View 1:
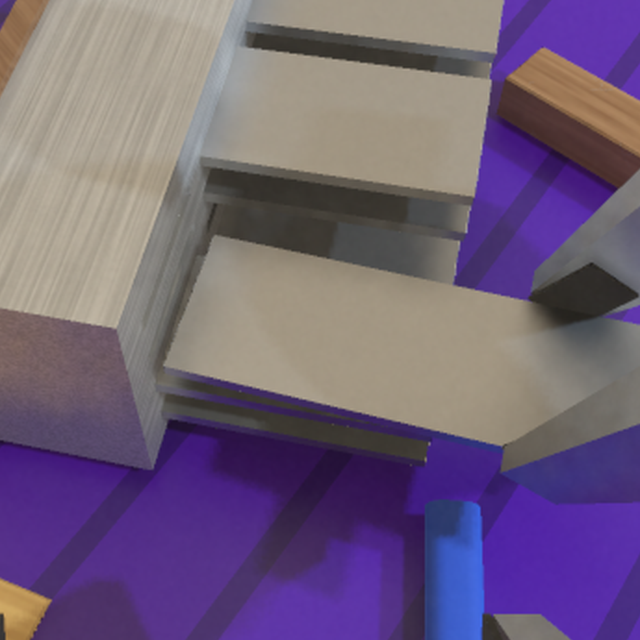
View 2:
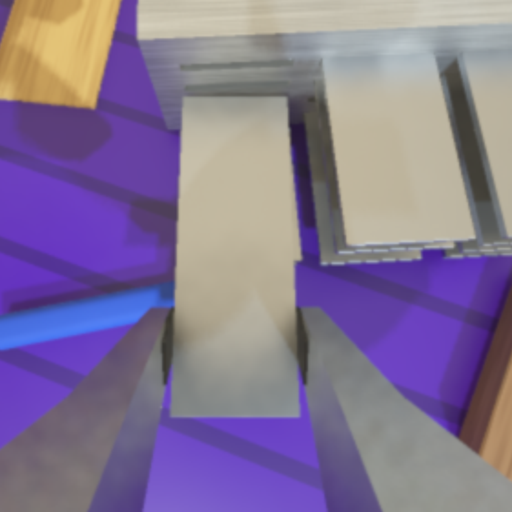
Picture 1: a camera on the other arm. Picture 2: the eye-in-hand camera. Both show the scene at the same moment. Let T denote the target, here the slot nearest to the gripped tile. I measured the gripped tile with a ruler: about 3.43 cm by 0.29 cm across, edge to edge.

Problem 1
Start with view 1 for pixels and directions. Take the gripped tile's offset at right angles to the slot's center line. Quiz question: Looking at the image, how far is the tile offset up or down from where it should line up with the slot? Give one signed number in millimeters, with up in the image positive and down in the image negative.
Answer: -1.8 mm

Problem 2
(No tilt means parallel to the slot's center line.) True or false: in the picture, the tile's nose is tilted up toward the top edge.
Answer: True
